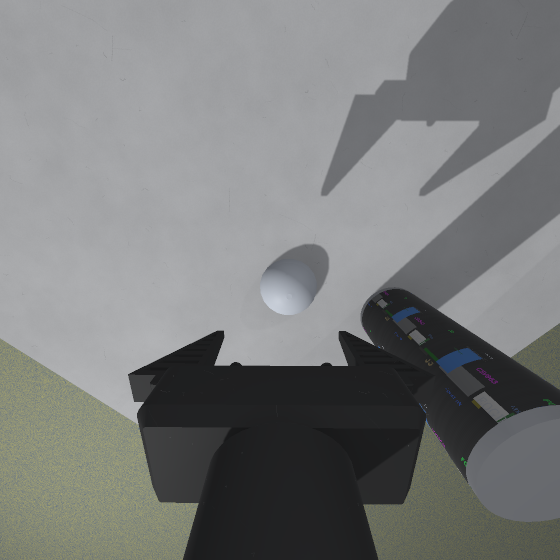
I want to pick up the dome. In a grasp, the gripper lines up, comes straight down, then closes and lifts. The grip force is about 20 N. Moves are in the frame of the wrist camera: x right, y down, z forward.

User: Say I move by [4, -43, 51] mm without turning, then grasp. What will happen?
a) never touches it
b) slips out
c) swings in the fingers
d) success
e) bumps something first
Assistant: b

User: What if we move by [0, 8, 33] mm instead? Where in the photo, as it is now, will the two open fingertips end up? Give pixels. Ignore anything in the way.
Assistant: [234, 334] and [327, 335]

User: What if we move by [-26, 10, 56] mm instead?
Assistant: [208, 330] and [290, 330]

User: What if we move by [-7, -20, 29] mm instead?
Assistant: [224, 296] and [319, 296]

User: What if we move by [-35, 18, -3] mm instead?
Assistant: [162, 365] and [279, 366]

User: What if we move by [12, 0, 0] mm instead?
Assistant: [243, 334] and [358, 334]

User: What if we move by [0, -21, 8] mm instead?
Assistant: [227, 297] and [335, 297]

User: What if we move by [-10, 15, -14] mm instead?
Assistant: [198, 368] and [325, 369]

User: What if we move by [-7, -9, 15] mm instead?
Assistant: [218, 315] and [321, 315]
